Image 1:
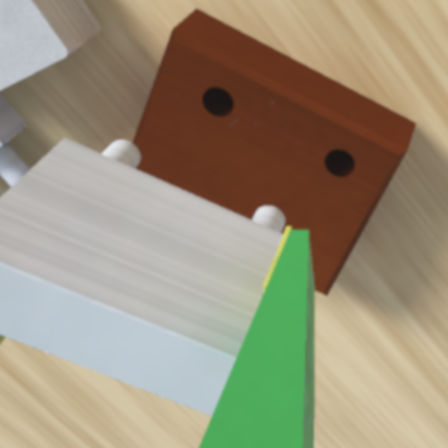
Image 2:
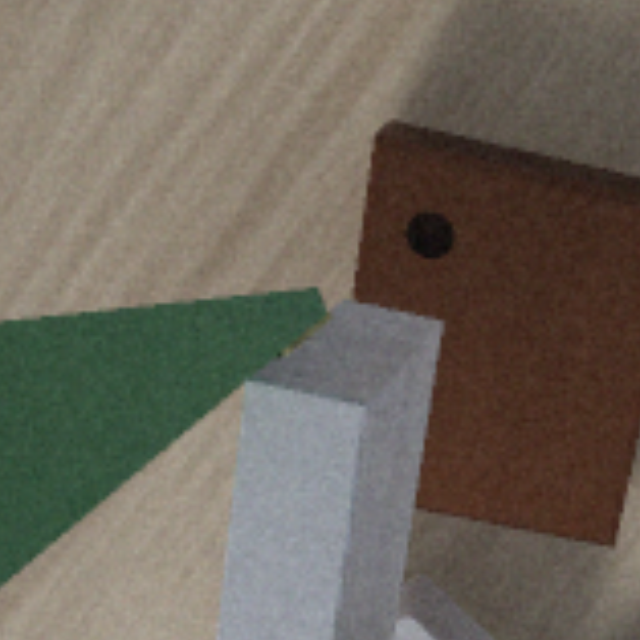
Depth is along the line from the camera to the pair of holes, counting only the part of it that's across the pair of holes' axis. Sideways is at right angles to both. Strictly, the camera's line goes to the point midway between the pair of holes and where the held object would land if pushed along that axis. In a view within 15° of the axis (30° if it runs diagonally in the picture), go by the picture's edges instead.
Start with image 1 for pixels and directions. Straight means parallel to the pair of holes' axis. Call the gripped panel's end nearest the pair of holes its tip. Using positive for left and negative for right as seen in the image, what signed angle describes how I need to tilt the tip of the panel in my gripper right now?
-4°
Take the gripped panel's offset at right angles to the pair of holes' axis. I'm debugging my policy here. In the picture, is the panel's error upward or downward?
Upward
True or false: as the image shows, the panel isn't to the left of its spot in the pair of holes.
False
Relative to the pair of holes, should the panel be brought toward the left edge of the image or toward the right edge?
It should be brought toward the right edge.
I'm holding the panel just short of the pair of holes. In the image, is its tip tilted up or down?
Down
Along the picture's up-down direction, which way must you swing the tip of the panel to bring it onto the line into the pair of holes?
Upward
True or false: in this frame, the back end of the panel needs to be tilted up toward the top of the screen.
False
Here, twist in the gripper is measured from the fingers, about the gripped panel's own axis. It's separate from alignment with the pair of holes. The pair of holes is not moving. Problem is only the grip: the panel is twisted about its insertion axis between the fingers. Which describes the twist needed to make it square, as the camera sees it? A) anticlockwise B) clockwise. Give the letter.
A
